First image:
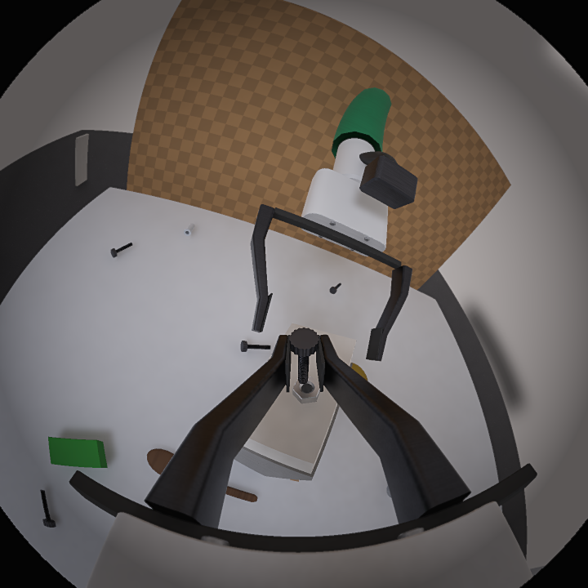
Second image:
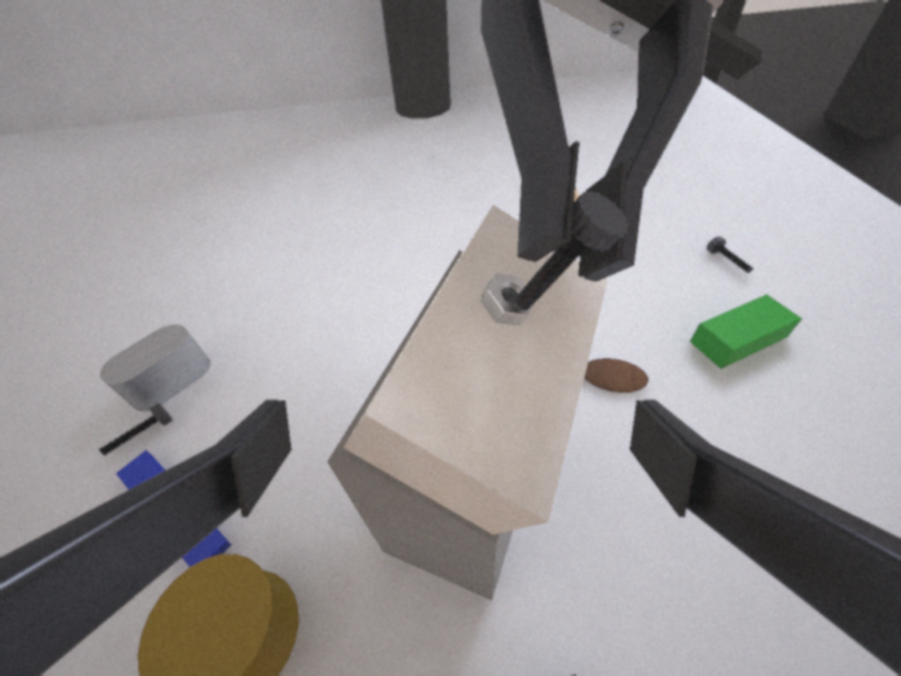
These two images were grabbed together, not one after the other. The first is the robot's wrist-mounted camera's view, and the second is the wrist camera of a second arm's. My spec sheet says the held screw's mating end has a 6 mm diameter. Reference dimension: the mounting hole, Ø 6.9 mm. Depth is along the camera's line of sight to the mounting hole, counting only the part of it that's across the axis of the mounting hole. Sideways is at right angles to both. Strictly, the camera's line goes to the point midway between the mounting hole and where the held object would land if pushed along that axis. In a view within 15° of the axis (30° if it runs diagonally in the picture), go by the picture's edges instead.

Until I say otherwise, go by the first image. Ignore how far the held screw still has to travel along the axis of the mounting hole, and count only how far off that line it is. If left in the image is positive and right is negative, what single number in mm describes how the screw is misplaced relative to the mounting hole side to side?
+2.5 mm

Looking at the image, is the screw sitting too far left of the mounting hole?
Yes

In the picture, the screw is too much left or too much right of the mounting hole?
Too much left

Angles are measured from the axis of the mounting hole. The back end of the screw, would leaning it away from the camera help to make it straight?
Yes

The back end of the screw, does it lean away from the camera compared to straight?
No

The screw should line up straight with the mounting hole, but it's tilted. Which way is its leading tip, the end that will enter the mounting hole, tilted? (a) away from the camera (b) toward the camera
a

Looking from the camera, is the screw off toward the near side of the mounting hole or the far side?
Far side

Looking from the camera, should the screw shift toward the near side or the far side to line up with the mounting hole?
Near side

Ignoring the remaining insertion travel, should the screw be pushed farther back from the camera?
No.
